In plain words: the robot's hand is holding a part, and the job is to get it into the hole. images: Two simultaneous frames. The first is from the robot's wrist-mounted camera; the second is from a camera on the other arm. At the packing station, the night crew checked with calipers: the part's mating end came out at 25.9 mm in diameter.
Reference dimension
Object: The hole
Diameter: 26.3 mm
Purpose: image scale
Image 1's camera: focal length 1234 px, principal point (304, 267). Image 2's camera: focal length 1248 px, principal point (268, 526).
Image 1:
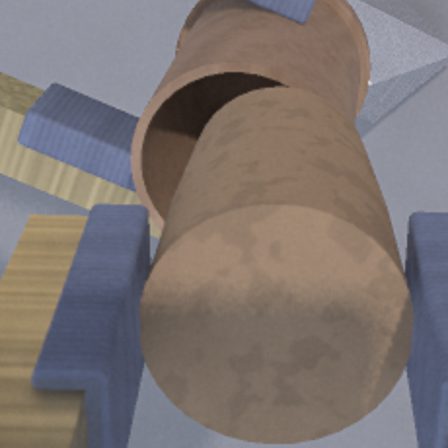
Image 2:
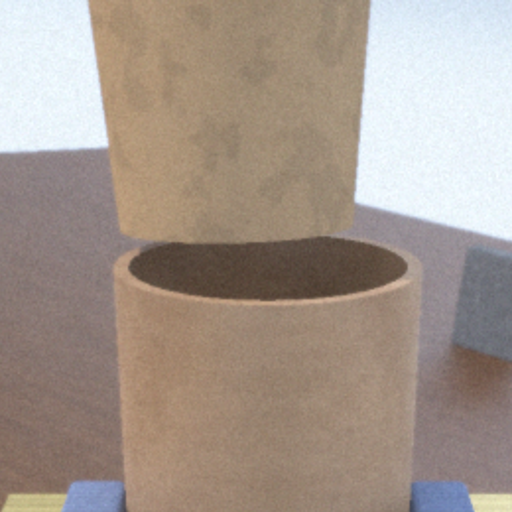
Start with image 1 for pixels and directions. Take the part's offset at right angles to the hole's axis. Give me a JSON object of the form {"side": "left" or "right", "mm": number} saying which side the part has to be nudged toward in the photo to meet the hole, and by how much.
{"side": "left", "mm": 5}
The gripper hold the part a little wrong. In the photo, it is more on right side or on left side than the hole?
Right side
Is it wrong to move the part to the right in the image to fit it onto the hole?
Yes
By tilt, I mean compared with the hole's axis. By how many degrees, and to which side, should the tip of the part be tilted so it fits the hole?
4.8° to the right
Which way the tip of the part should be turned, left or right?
It should be turned to the right.
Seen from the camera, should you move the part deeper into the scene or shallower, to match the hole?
Deeper
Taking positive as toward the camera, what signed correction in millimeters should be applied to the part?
-2 mm
